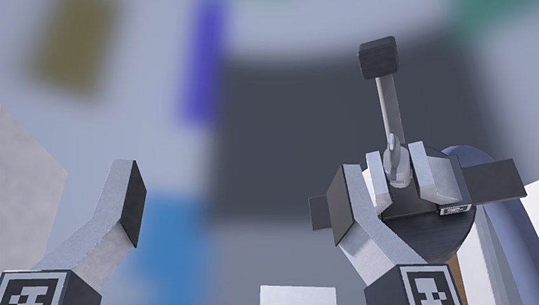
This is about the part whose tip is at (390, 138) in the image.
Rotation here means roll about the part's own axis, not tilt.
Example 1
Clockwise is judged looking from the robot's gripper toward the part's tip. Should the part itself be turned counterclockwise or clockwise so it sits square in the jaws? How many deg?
clockwise, 15°
